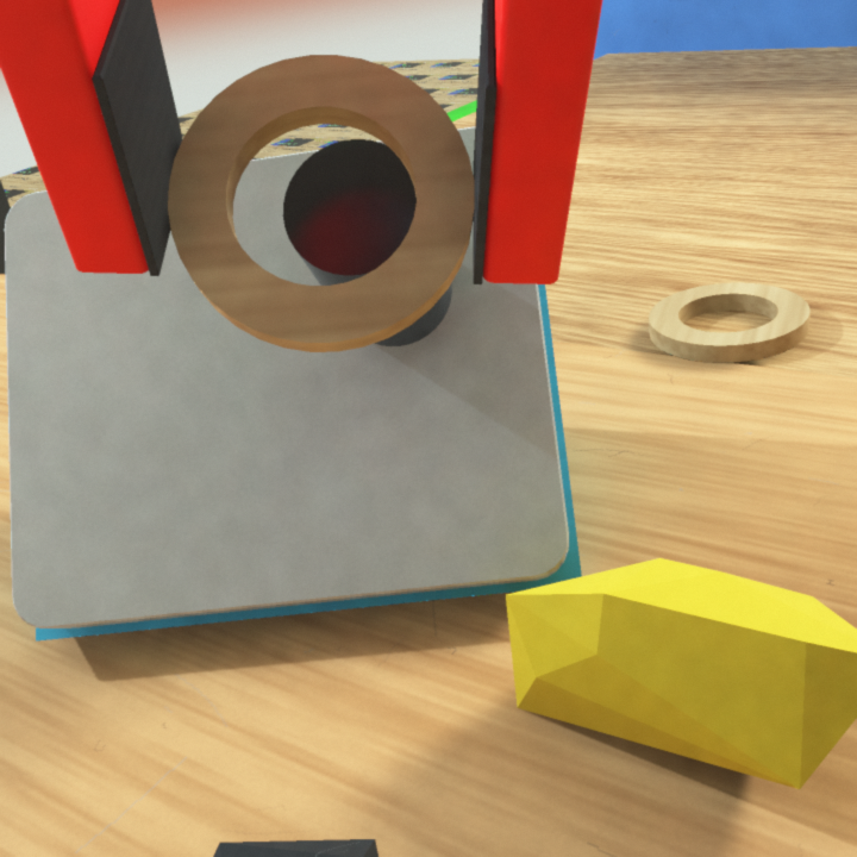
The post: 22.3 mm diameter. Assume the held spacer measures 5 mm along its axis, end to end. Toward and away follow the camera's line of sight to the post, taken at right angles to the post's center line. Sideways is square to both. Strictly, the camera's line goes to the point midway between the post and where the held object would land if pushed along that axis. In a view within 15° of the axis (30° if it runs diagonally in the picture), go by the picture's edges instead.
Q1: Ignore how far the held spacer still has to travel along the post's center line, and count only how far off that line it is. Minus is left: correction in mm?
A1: 4 mm

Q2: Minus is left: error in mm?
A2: -4 mm

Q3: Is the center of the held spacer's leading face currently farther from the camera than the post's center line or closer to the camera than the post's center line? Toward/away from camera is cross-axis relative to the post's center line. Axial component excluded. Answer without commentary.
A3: closer

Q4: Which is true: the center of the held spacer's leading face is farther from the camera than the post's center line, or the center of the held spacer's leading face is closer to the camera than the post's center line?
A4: closer

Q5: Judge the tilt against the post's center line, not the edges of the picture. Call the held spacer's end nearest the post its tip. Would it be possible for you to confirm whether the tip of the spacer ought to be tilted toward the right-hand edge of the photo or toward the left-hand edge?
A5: It ought to be tilted toward the right-hand edge.

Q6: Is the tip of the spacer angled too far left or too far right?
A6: Too far left

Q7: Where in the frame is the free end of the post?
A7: (353, 206)

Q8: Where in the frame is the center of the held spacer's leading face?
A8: (325, 209)

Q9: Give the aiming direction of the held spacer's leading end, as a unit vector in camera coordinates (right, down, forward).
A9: [0.00, 0.19, 0.98]

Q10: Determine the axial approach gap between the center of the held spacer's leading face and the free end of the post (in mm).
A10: 10 mm

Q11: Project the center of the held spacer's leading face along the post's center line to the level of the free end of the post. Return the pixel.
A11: (339, 235)
